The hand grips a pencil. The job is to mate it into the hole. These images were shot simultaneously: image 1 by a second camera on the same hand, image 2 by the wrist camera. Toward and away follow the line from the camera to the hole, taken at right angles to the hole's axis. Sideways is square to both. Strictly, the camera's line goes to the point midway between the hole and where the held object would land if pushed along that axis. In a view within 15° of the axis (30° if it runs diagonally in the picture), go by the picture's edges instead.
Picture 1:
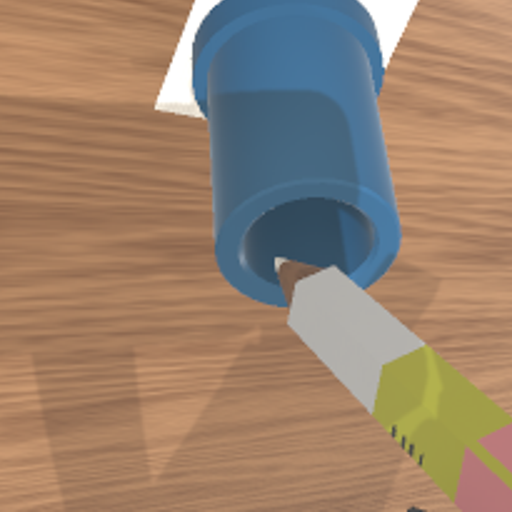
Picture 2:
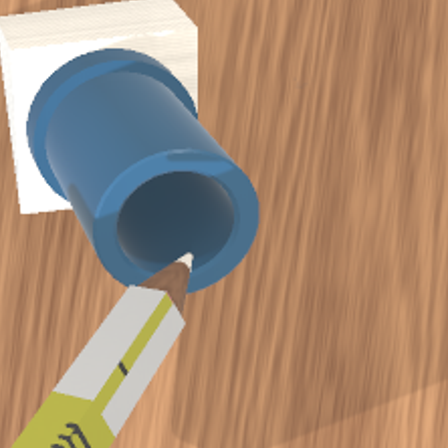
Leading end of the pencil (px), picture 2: (189, 256)
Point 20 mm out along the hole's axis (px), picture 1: (325, 383)
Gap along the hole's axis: 2.0 mm
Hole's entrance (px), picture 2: (176, 225)
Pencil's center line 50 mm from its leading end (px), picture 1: (439, 415)
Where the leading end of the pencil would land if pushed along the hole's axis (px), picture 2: (184, 249)

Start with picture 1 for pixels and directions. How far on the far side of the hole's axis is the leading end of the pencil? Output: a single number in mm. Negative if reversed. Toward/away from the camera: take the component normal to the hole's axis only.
-0.5
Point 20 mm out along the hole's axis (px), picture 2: (228, 300)

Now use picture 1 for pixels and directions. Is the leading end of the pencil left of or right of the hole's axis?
Left

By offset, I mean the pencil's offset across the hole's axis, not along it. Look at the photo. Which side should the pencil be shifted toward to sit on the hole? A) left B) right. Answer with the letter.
B

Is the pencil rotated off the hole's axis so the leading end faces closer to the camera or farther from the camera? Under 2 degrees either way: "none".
Farther

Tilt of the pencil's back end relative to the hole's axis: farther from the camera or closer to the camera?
Closer
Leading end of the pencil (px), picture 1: (277, 261)
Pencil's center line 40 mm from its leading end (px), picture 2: (88, 405)

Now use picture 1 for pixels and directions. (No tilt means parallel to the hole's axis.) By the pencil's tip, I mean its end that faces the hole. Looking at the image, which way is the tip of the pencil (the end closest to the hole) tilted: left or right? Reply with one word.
left

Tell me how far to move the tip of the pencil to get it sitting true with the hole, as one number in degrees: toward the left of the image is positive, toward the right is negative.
-16°
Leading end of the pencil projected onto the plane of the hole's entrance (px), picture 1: (276, 248)
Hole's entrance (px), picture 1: (309, 247)
